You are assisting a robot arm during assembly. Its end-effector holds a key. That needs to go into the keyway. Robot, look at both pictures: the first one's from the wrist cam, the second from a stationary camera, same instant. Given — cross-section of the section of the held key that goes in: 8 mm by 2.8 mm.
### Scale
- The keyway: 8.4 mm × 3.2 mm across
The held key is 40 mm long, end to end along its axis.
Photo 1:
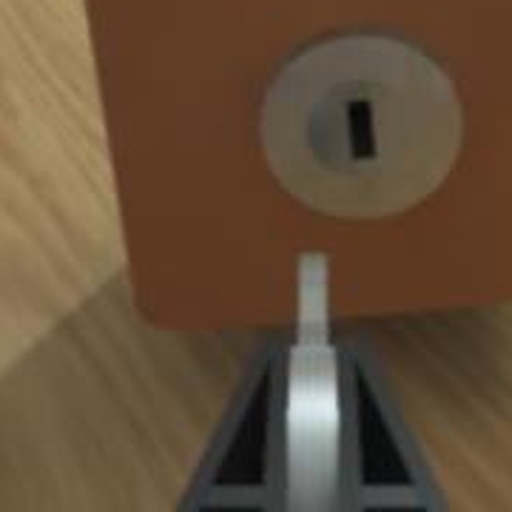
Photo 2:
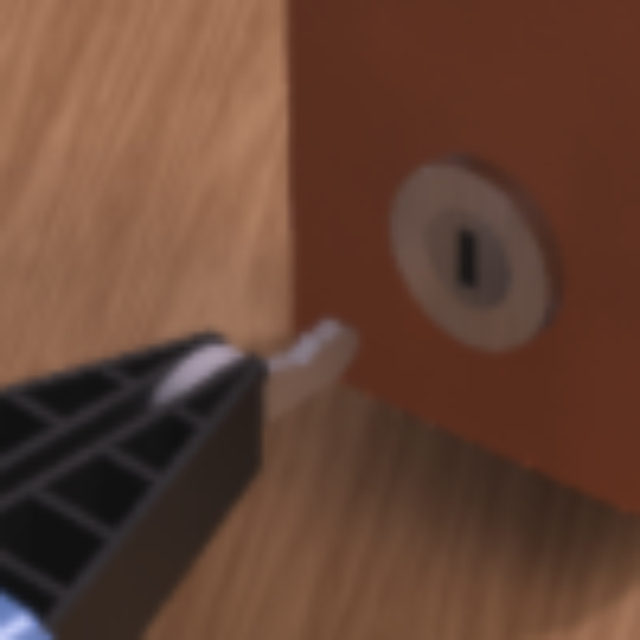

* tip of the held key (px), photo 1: (312, 263)
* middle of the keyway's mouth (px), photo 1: (361, 129)
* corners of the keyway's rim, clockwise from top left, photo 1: (345, 100), (370, 98), (376, 158), (351, 160)
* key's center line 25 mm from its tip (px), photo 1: (312, 450)
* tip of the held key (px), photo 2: (350, 335)
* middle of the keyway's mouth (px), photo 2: (468, 259)
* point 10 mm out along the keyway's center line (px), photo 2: (419, 289)
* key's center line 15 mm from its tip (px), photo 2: (274, 383)
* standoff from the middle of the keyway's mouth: 16 mm
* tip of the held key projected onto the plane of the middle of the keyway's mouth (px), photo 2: (426, 287)
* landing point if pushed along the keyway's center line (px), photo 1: (312, 182)
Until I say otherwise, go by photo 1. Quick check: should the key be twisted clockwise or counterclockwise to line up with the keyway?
counterclockwise
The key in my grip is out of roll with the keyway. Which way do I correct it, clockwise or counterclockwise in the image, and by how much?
Counterclockwise, by 6°.
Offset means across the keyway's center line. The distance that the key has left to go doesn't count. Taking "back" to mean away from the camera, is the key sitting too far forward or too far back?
too far back
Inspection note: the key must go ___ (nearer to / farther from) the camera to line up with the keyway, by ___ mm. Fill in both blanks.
Nearer to, 7 mm
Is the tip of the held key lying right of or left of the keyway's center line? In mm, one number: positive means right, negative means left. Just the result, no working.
-6
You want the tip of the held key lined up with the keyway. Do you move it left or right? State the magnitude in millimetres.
right, 6 mm
